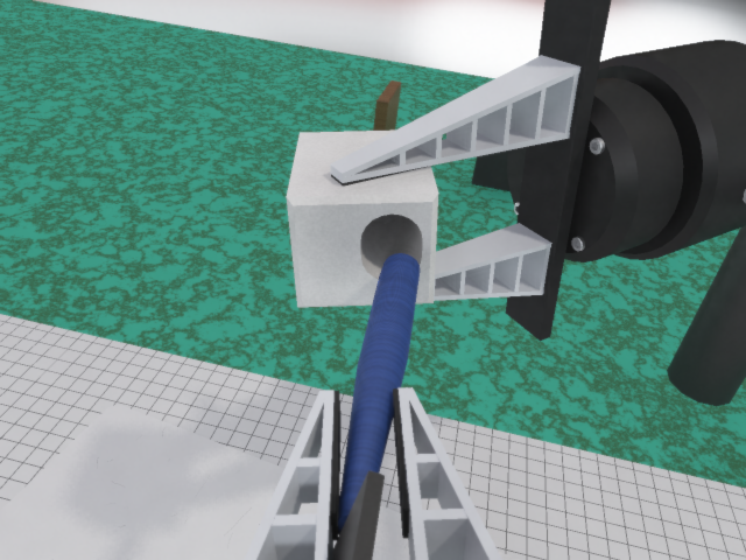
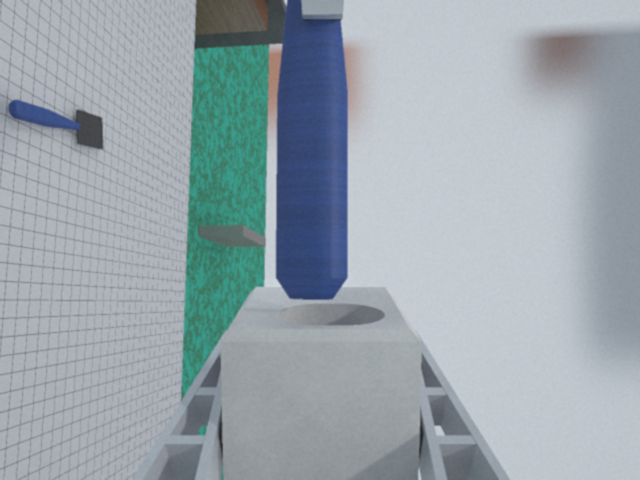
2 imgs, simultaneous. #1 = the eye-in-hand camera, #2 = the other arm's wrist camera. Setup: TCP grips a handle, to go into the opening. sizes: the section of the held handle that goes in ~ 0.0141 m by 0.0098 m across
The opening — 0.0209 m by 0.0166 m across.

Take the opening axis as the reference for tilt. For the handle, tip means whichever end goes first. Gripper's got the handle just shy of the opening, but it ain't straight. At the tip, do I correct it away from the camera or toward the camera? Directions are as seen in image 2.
Away
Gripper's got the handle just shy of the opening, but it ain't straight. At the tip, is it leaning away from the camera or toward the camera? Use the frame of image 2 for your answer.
Toward
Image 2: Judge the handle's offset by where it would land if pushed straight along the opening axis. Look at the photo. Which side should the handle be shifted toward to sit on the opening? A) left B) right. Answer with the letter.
B
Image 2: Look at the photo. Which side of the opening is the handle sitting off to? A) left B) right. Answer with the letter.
A
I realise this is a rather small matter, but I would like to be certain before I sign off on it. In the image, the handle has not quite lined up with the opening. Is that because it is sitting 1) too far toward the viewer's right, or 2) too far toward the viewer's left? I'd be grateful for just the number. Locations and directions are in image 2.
2
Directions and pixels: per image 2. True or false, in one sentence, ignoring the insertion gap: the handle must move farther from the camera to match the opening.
True, it must move farther from the camera.
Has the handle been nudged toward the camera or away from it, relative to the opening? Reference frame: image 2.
Toward it
